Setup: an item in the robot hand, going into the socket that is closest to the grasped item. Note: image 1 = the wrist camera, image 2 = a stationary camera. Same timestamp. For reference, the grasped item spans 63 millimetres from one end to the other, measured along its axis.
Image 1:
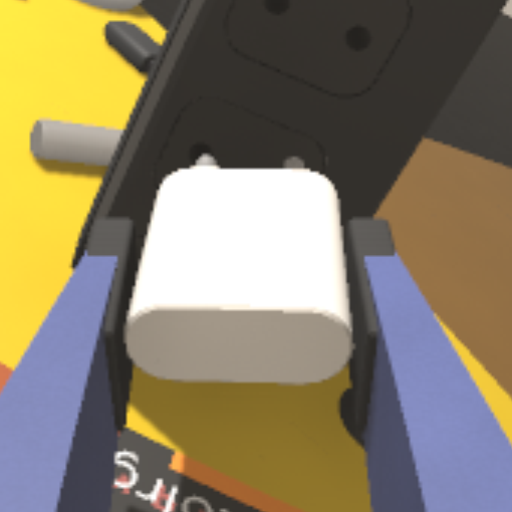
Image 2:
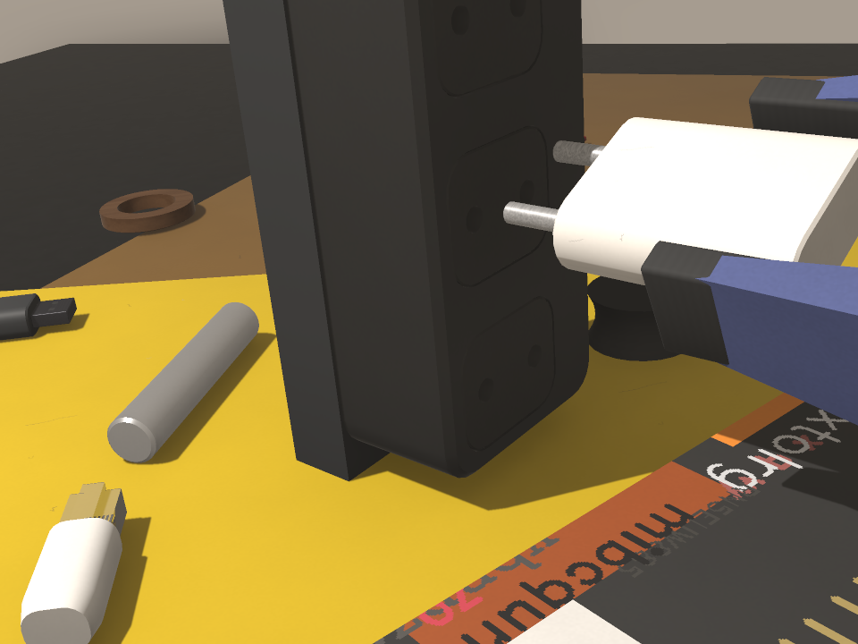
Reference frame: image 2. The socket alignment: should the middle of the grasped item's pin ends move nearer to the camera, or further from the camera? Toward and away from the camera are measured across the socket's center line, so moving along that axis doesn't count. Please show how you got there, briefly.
Image 2: tip at [533, 180], socket at [501, 205]
Image 1: tip at [250, 164], socket at [239, 169]
Let g be the gap along the axis, d the offset away from image 2's camera, and s the offset downward in image 2
s ≈ -6.0 mm
In image 2 it looks 5.5 mm out along the axis: 0.82 g + 0.57 d + 0.01 s = 5.5
In image 1 it looks 2.4 mm across the axis (right is positive): 0.69 d - 0.72 s = 2.4
Solving: g = 8.7 mm, d = -2.8 mm
So: Further

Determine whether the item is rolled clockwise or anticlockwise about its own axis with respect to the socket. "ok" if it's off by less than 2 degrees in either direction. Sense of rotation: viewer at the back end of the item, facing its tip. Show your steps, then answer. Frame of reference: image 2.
Across its tip, its midline runs from [502, 219] to [562, 144]
Matched to the socket, that would run from [497, 197] to [566, 165]
So it's rolled about 25° anticlockwise
So: Anticlockwise

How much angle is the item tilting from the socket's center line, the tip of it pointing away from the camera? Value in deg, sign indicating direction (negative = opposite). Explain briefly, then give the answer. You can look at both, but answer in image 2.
If it were straight, the item would be seen about 57° from end-on
It's seen about 54° from end-on
Its back end leans 57 - 54 = 3° nearer to the camera, so its tip points further from the camera
So: 3
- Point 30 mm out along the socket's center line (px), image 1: [238, 243]
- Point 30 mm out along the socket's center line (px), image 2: [627, 227]
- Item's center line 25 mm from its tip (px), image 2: [640, 197]
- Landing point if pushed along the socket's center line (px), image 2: [498, 175]
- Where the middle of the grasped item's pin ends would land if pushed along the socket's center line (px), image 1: [250, 145]
